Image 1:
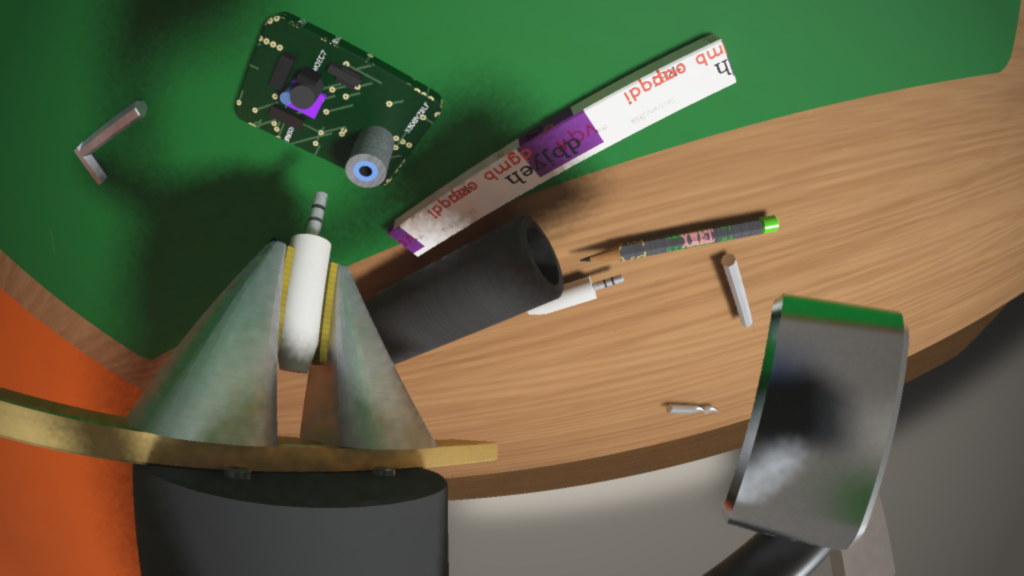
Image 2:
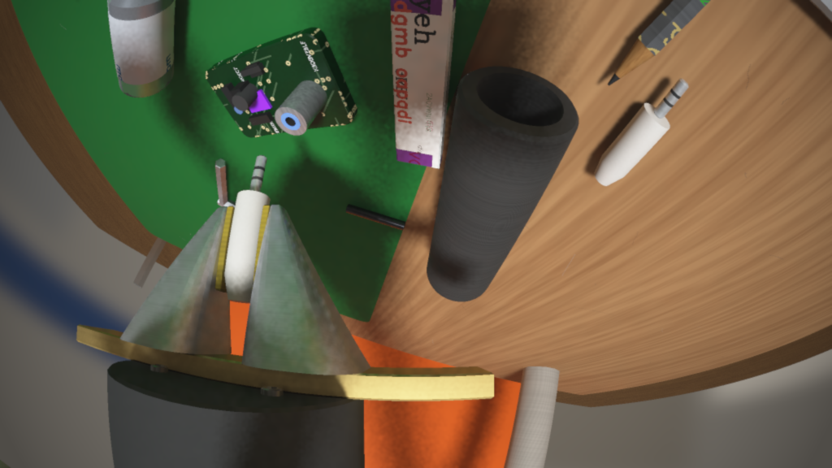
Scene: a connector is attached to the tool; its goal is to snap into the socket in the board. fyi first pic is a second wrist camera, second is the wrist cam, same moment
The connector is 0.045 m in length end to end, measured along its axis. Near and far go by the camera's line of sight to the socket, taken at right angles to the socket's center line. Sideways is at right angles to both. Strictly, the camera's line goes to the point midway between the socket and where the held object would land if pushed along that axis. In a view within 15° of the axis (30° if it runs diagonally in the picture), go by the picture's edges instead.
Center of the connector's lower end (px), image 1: (321,193)
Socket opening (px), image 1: (365,171)
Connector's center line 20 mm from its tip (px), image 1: (306,266)
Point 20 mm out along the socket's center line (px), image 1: (349,220)
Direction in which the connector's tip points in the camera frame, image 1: [0.00, -0.95, 0.31]
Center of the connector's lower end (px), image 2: (262,157)
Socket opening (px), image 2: (290,121)
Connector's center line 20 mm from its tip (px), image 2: (250,216)
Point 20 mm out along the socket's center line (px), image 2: (257,167)
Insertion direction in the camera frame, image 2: [0.25, -0.82, 0.52]
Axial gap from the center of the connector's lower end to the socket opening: 10.4 mm
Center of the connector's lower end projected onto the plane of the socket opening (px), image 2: (277,135)
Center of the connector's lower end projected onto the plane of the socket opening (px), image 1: (331,169)

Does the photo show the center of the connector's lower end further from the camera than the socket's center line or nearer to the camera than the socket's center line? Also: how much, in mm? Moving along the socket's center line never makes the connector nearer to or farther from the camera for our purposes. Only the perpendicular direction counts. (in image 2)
Further, 9.8 mm

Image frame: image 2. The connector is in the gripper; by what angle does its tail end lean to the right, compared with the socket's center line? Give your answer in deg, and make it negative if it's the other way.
20

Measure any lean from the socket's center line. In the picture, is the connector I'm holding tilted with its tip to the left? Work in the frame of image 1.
Yes

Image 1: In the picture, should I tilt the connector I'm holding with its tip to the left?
No
